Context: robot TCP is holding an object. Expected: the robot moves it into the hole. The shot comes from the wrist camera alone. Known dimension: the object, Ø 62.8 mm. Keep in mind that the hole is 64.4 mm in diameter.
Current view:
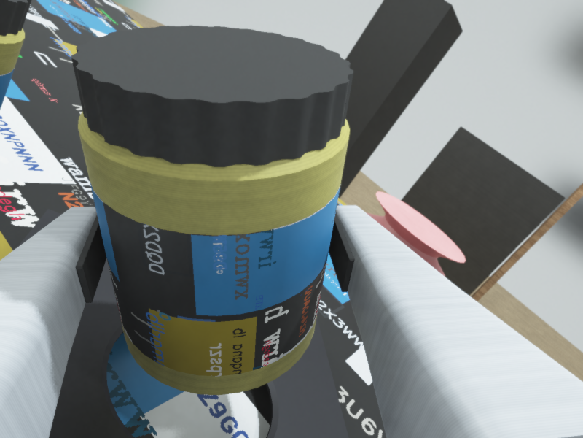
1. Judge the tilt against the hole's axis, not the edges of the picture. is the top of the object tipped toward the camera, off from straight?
yes
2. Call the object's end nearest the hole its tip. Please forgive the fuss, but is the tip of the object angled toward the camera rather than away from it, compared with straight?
No
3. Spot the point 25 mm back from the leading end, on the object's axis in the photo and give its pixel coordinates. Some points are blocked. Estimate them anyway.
(222, 257)
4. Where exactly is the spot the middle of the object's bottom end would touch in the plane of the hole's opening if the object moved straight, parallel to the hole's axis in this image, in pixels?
(185, 367)
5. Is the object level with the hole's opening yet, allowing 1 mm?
no
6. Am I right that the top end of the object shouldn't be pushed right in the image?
No
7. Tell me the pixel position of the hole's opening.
(198, 378)
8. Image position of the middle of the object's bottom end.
(223, 313)
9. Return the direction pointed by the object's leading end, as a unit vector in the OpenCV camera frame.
[-0.09, 0.81, 0.58]
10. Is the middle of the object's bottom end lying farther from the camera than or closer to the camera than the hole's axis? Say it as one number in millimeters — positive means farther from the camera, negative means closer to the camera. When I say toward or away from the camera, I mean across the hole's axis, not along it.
+0.6
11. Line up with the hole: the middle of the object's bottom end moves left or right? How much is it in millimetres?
6.4 mm right
